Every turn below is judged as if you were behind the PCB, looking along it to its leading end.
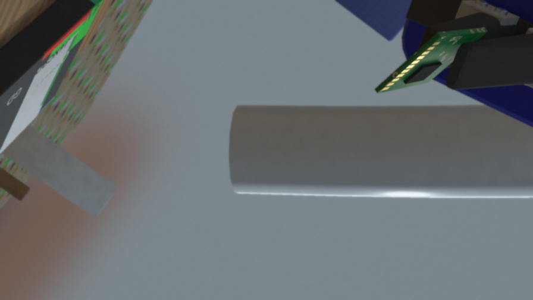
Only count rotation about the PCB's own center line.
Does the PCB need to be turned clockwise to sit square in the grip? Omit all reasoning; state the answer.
Yes

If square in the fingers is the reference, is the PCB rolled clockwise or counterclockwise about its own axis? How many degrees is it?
Counterclockwise, 28°
